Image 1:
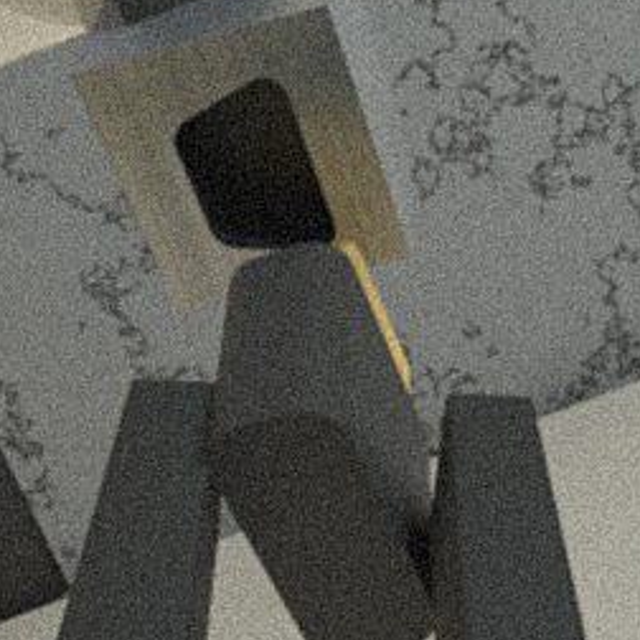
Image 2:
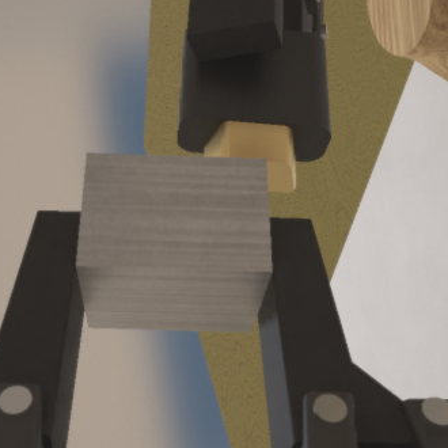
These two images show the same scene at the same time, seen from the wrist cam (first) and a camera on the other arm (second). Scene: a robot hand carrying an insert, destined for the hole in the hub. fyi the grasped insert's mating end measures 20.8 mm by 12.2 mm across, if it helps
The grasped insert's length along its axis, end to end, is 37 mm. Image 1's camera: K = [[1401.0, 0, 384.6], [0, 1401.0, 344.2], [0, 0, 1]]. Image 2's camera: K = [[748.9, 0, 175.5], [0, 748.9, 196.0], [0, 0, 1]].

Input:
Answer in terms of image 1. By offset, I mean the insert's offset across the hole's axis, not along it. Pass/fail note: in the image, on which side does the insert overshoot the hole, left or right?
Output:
Right

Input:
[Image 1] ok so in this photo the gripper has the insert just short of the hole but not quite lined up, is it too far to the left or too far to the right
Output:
too far to the right
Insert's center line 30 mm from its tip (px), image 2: [253, 68]

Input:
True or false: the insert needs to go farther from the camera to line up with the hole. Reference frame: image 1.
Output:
False

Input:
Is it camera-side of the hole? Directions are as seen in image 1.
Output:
No.
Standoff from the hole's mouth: 9.2 mm
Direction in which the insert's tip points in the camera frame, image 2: [-0.05, 0.85, -0.52]
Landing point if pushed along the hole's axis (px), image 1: [338, 276]
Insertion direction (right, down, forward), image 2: [-0.02, 0.87, -0.50]
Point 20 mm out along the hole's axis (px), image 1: [233, 269]
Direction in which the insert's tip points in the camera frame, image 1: [-0.01, -0.61, 0.79]
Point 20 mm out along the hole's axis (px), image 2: [180, 116]
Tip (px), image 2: [253, 175]
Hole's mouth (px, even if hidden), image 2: [179, 197]
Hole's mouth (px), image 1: [252, 176]
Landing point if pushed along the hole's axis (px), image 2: [254, 212]

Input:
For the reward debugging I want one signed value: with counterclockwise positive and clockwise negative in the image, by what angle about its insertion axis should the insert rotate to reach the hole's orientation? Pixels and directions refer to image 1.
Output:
-2.6°

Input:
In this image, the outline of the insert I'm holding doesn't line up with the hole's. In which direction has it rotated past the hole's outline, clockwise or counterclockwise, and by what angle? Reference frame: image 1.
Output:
Counterclockwise, 2.6°.
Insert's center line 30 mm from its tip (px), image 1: [328, 497]
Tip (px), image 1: [334, 319]
